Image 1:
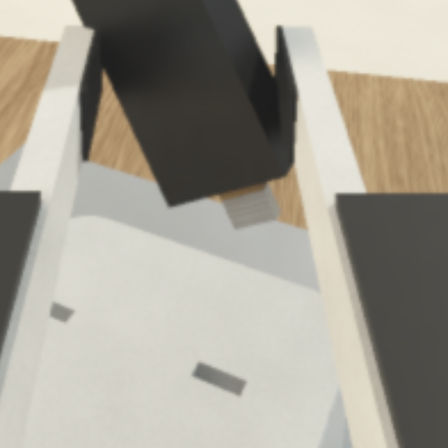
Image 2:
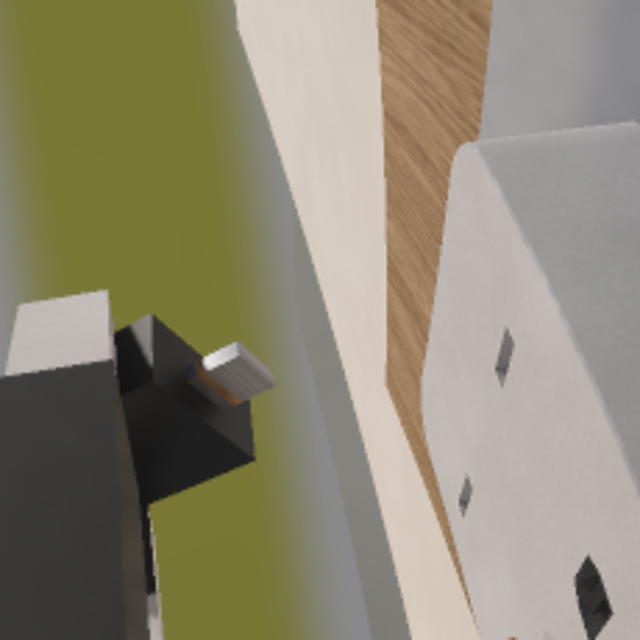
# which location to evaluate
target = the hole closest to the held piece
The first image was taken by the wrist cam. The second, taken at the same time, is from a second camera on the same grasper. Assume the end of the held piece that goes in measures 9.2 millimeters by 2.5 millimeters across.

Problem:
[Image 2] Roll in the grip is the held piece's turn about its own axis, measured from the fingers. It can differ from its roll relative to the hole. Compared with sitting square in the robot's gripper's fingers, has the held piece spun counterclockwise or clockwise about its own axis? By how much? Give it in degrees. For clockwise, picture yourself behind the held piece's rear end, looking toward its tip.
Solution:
27.6° clockwise

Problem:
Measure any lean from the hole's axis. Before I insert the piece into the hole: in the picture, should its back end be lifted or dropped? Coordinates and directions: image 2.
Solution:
Lifted

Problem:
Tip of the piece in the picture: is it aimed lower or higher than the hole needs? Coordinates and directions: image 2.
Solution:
higher

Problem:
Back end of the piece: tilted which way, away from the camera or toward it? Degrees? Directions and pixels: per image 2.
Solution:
Away from the camera, 27.1°

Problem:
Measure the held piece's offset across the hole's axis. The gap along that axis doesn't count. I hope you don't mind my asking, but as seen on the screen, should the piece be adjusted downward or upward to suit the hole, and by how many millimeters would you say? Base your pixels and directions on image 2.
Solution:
Downward, 5 mm

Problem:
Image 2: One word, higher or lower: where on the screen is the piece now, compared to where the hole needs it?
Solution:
higher

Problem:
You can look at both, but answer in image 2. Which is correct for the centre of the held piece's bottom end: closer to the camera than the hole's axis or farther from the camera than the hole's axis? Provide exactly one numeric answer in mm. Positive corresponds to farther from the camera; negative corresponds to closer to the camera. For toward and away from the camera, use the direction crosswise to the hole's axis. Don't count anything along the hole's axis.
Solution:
-4

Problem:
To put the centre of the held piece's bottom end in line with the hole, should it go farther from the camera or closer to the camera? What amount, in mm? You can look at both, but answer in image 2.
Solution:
4 mm farther
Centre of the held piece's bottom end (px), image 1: x=258, y=221
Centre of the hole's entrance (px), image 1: x=218, y=378
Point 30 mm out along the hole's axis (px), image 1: x=224, y=249
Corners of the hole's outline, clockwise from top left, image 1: x=198, y=361, x=247, y=381, x=240, y=396, x=190, y=375
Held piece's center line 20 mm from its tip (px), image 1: x=210, y=121
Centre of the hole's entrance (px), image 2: x=504, y=357
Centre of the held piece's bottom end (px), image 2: x=257, y=364
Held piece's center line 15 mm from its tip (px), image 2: x=171, y=405
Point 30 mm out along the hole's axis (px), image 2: x=309, y=389
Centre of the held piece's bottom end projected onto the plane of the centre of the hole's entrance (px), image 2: x=508, y=324
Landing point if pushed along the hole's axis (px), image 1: x=249, y=384
